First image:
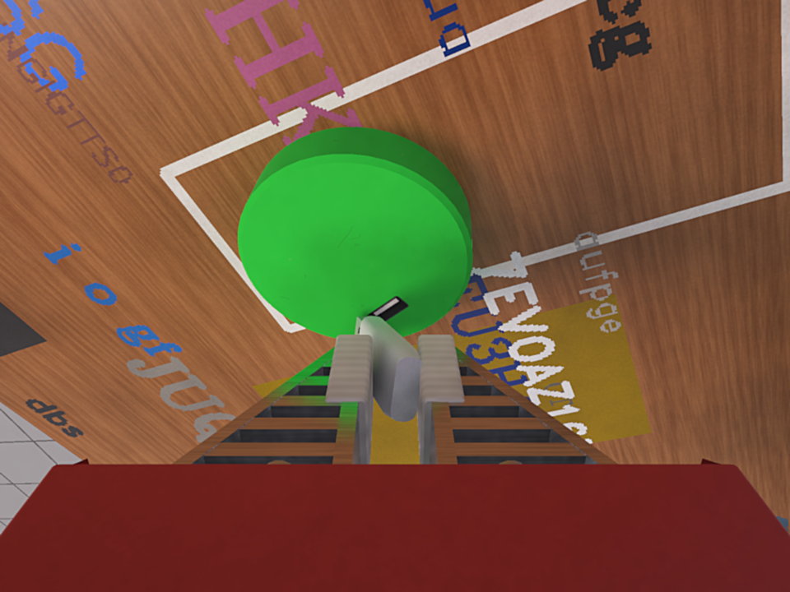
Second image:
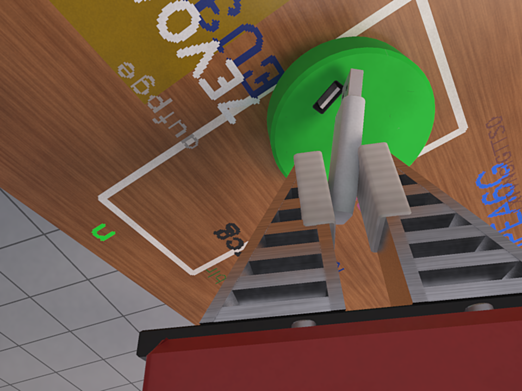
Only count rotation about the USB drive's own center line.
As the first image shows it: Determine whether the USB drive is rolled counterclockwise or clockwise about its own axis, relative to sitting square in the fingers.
clockwise
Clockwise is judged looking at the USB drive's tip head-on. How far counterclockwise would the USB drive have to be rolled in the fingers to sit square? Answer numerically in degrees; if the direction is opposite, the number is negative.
-8
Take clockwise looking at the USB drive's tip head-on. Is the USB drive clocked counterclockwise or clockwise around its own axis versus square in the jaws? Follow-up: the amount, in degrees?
8° counterclockwise
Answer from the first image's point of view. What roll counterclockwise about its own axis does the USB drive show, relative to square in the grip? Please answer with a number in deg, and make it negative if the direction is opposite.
-8
